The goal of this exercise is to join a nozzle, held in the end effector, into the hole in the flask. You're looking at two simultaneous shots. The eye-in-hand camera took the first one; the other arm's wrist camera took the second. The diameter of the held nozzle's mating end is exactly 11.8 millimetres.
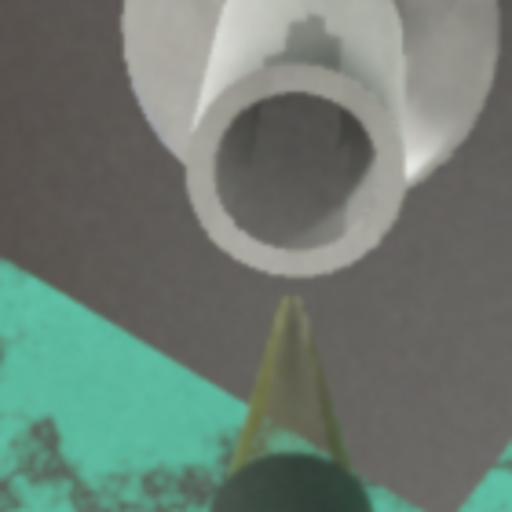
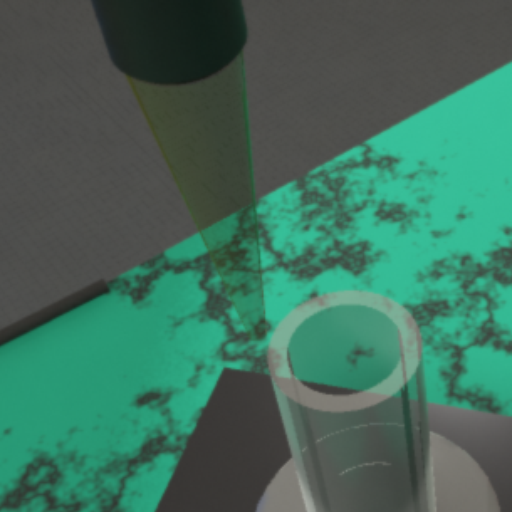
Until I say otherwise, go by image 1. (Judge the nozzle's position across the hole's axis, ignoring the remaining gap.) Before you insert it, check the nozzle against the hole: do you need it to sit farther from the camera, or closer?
Closer
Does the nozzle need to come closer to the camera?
Yes.
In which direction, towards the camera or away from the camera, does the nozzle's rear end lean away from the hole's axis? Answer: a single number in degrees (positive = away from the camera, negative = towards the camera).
-0.3
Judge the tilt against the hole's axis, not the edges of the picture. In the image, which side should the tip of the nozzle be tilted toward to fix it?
Right
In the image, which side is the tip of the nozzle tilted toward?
Left
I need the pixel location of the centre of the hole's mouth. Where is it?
[296, 172]
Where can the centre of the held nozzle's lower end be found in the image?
[291, 306]
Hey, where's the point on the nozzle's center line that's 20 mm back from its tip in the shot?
[291, 390]
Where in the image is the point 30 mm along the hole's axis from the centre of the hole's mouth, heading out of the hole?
[283, 284]
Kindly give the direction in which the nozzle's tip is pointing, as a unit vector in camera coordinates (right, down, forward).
[0.00, -0.45, 0.89]
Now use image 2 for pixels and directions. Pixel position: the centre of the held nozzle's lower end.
[257, 334]
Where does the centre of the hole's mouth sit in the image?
[344, 348]
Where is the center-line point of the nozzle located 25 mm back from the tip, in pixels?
[221, 198]
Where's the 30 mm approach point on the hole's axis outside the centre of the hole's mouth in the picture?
[316, 187]
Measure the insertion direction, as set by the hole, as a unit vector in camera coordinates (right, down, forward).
[0.03, 0.68, 0.74]
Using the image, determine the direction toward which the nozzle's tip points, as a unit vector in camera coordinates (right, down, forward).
[0.02, 0.65, 0.76]
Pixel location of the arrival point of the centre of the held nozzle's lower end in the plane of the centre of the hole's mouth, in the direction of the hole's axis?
[267, 370]
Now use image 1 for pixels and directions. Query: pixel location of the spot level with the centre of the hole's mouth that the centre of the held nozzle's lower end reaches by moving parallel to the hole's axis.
[294, 278]
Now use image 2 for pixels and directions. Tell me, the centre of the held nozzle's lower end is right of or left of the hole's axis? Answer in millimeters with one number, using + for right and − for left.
-10.9
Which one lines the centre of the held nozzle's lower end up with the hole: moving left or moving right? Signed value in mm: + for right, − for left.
10.9
